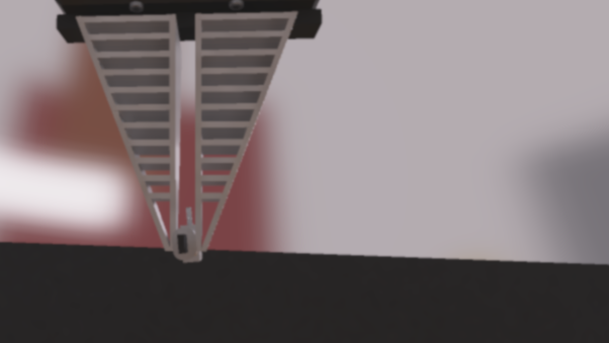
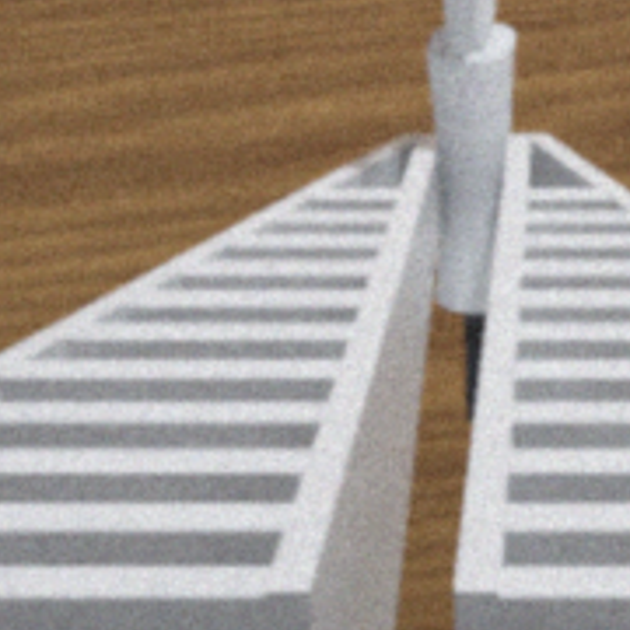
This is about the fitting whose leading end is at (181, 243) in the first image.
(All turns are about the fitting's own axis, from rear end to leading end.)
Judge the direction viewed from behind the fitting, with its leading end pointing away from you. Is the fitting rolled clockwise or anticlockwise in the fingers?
Clockwise
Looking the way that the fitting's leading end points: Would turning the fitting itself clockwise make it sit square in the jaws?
No
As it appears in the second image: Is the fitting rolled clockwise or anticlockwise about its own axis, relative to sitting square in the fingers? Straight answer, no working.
Clockwise
